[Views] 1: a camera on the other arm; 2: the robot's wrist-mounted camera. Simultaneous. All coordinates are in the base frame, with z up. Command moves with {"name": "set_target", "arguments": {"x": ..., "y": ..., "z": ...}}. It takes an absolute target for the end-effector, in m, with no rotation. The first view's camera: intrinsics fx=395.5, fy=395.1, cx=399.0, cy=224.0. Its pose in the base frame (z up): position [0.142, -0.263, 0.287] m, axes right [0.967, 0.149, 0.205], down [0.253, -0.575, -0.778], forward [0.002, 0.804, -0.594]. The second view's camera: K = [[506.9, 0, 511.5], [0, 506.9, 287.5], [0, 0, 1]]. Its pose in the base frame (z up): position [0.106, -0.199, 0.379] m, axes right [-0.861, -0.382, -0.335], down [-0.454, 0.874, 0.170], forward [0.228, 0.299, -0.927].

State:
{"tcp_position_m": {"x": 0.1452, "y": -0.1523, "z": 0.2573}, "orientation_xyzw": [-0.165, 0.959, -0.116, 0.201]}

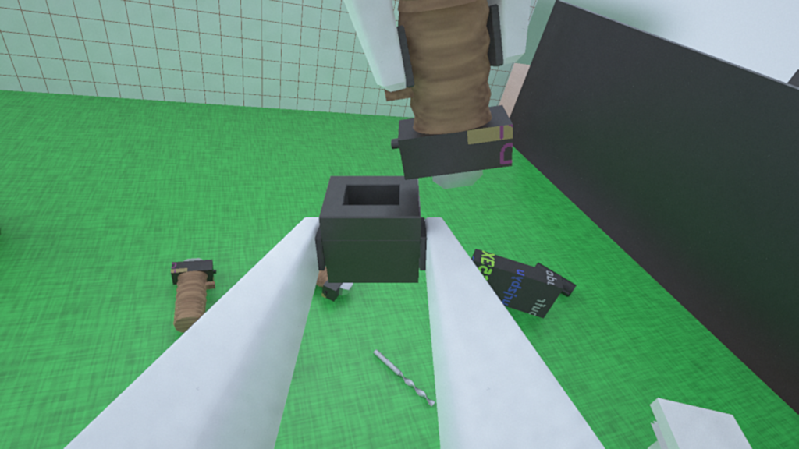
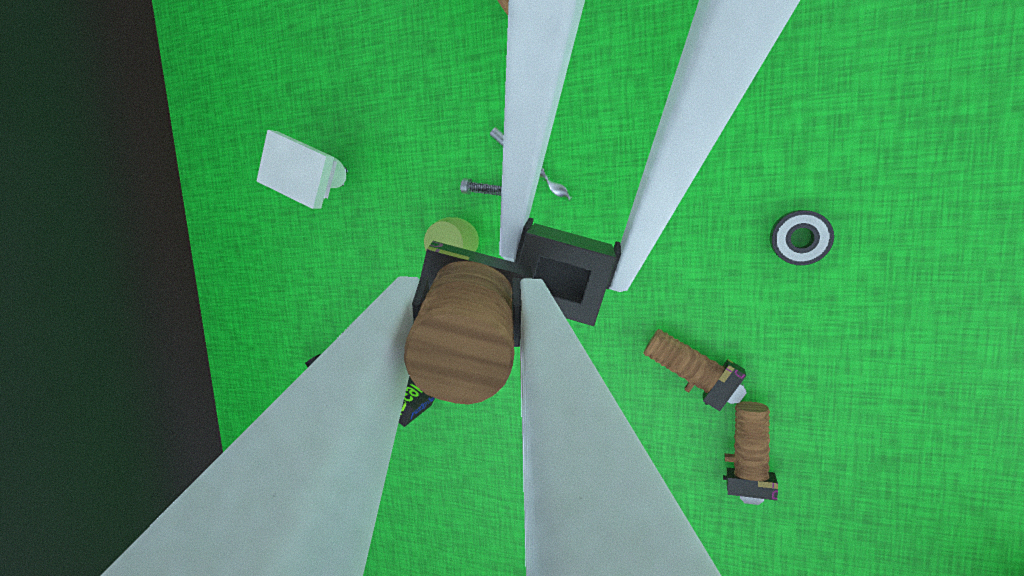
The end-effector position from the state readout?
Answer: {"x": 0.1452, "y": -0.1523, "z": 0.2573}
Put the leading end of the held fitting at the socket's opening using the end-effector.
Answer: {"name": "set_target", "arguments": {"x": 0.1196, "y": -0.1599, "z": 0.2495}}
